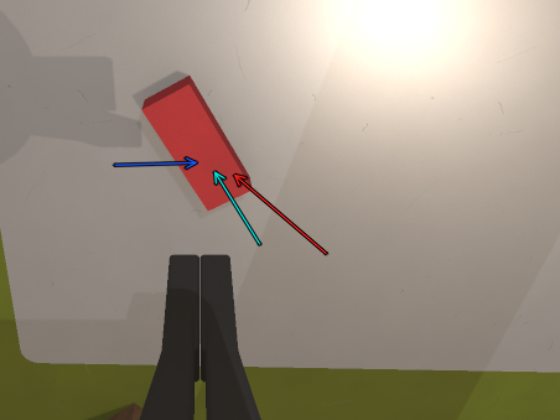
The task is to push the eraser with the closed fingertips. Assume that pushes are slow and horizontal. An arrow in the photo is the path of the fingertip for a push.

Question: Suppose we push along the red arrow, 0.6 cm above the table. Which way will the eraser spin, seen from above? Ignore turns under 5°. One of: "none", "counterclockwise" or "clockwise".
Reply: none
